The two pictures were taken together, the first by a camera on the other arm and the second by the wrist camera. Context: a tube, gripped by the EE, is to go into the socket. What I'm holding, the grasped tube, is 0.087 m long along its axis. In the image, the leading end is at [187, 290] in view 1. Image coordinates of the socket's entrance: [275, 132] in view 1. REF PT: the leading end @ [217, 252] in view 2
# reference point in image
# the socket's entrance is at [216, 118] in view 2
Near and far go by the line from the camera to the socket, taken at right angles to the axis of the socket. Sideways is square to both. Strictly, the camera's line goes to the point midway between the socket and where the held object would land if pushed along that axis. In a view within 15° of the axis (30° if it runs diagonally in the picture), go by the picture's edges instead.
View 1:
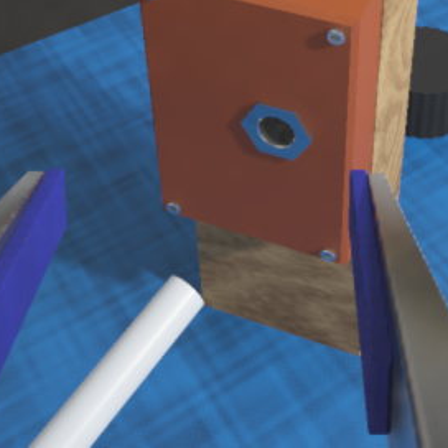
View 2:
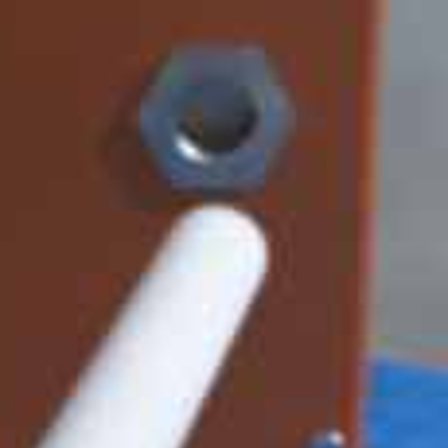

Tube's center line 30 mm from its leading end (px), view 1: [101, 395]
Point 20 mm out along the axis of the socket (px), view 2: [223, 147]
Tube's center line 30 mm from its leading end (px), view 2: [139, 395]
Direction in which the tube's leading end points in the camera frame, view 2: [0.26, -0.42, 0.87]
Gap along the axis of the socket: 53.1 mm
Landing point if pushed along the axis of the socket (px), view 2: [198, 151]
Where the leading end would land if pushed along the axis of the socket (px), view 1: [268, 141]

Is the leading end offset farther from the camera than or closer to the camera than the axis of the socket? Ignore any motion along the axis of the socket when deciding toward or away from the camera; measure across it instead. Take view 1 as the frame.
Farther

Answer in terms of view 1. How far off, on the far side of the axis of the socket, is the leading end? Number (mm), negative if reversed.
5.1

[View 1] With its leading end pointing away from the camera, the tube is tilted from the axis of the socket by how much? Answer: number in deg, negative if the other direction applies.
-16.9

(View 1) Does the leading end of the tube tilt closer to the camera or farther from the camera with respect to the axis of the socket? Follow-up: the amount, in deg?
Closer, 16.9°

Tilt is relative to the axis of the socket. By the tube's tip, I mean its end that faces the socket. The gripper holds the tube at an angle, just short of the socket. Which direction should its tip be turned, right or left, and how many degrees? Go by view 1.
Left, 11.0 degrees

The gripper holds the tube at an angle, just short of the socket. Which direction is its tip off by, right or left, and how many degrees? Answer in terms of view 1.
Right, 11.0 degrees
